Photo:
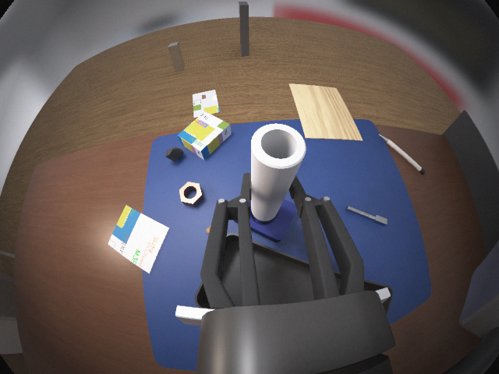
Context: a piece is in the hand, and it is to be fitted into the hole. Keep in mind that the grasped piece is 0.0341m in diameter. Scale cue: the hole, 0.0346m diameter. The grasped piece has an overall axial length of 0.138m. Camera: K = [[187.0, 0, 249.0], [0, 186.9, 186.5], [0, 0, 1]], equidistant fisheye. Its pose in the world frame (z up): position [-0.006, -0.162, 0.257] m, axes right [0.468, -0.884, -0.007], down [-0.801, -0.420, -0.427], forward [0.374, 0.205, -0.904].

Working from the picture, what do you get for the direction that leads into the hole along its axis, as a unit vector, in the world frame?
[0.00, 0.00, -1.00]

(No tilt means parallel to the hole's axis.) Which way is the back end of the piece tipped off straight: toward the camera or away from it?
The back end is tipped toward the camera.

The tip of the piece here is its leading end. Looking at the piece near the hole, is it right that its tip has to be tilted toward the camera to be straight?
Yes

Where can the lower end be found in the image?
x=264, y=208

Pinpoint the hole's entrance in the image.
x=264, y=211

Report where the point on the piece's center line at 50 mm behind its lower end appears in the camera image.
x=267, y=194

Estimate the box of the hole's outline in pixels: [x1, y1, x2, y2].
[251, 199, 277, 224]

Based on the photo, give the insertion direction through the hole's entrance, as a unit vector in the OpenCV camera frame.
[0.01, 0.43, 0.90]

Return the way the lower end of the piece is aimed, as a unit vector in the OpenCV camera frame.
[0.01, 0.39, 0.92]

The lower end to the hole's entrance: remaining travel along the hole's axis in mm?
Unclear from this far: probably 0 to 17 mm. A closer look would help.

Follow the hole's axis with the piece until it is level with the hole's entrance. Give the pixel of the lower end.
x=264, y=210
